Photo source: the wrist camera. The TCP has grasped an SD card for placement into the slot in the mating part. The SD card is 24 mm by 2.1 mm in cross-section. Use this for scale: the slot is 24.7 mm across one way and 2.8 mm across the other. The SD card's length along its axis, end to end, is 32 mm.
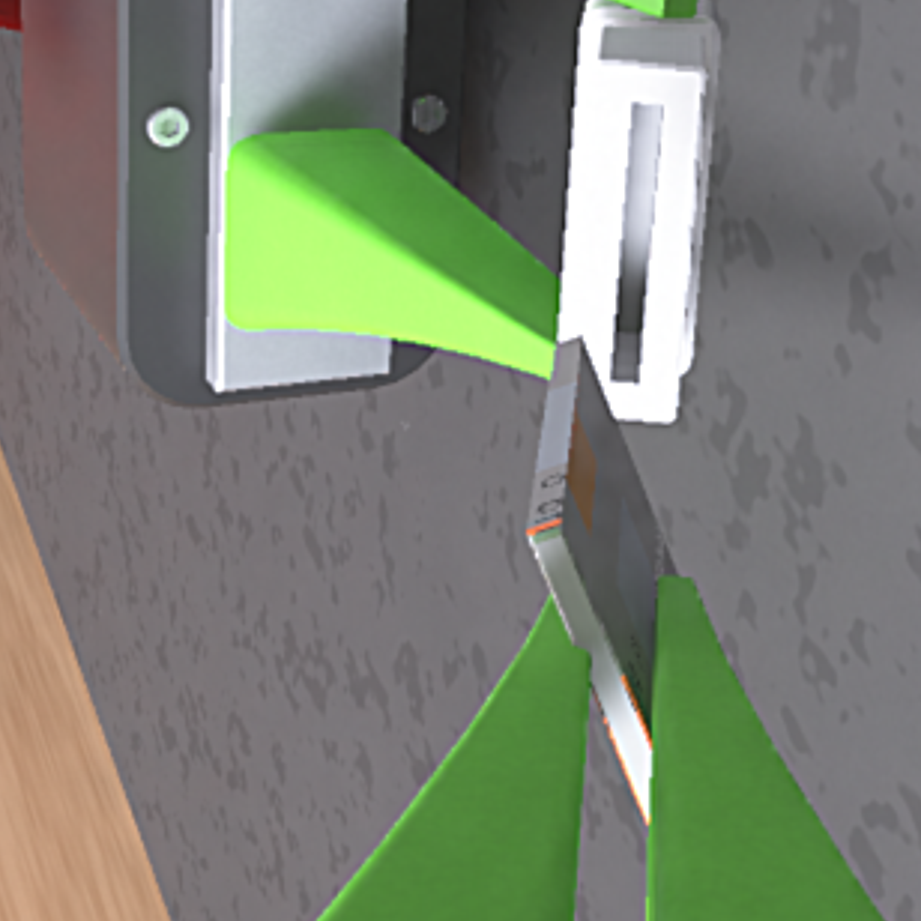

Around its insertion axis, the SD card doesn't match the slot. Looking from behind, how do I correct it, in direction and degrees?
Clockwise by 25°

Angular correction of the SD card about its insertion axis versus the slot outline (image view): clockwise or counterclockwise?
clockwise

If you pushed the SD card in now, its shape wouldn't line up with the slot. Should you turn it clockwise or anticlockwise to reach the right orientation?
Turn it clockwise.

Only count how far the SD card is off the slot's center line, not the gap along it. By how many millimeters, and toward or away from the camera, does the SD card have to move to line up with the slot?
10 mm toward the camera.

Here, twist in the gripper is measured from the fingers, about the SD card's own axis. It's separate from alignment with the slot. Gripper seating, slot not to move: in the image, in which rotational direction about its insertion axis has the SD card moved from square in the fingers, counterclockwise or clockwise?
Counterclockwise
